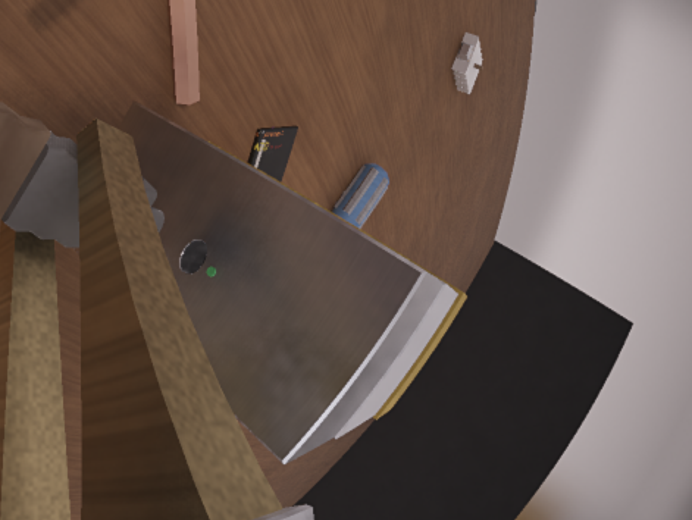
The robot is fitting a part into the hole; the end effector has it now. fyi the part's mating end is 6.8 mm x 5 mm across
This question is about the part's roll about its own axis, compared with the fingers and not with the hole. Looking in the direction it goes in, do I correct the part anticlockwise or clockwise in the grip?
clockwise
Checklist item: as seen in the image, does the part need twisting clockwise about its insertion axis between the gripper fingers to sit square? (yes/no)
Yes
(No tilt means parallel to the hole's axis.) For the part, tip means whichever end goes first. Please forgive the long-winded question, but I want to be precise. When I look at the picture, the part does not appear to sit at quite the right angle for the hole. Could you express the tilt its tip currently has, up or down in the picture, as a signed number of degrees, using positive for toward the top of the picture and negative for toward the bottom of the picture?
-2°
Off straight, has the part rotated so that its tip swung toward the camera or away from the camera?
Toward the camera
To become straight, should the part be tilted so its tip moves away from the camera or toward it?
It should be tilted so its tip moves away from the camera.
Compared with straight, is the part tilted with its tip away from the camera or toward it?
It's tilted with its tip toward the camera.
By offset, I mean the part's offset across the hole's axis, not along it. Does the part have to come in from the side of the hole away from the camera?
Yes
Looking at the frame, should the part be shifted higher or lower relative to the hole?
Lower
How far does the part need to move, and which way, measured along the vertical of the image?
3.7 mm toward the bottom
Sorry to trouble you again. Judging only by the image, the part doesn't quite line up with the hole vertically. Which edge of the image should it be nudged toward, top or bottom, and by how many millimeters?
Bottom, 3.7 mm
